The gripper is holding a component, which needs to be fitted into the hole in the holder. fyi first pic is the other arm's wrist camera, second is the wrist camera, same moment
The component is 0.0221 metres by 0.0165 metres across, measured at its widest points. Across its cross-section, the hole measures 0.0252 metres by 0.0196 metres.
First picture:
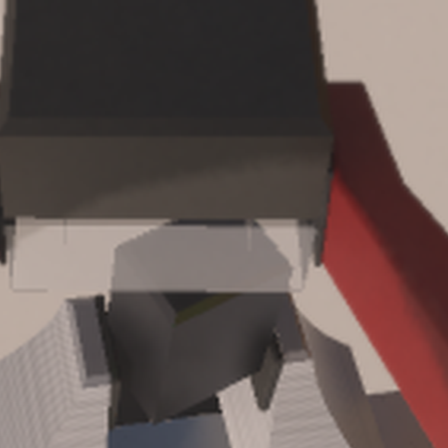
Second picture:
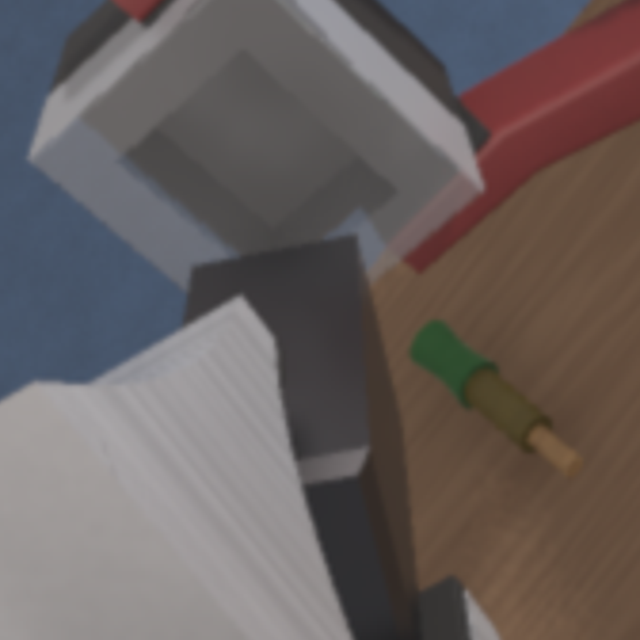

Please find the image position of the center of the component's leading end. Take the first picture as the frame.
x=205, y=252
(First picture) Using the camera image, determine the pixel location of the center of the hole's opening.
x=155, y=192
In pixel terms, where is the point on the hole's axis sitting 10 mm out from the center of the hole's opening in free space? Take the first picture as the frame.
x=153, y=233
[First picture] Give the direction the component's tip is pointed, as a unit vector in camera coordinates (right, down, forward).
[0.05, -0.64, -0.77]
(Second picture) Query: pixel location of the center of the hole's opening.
x=259, y=177
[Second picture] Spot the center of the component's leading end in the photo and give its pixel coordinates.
x=299, y=338
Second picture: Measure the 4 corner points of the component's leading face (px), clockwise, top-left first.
x=207, y=267, x=347, y=239, x=387, y=407, x=253, y=433
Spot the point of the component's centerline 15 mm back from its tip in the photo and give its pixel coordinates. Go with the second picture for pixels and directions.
x=297, y=437
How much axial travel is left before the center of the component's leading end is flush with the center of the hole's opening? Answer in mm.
18.5 mm
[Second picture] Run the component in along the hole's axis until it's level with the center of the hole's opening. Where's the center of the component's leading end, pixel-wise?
x=293, y=235
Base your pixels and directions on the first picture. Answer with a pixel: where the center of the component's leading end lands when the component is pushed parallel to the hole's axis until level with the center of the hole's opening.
x=212, y=179
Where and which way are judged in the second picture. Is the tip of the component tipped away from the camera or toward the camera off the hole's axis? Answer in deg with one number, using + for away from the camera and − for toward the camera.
3.0
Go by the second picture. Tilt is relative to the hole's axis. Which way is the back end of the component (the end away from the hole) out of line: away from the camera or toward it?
Toward it
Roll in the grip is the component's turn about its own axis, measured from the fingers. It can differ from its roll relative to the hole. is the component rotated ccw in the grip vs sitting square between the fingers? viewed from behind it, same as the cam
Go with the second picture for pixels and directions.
no
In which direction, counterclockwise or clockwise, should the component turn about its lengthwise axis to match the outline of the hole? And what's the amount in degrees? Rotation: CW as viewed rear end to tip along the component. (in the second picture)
Counterclockwise, 31.2 degrees
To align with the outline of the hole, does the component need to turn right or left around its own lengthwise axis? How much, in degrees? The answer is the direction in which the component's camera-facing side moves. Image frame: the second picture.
Left, 31.2 degrees
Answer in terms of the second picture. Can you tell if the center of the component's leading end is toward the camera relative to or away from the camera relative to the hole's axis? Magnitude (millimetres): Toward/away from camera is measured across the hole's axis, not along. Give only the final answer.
Away, 7.7 mm
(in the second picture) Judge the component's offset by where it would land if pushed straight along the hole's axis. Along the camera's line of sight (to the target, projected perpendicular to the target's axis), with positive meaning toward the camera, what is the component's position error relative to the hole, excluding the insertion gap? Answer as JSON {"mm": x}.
{"mm": -7.7}
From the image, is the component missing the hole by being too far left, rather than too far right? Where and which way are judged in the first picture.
No
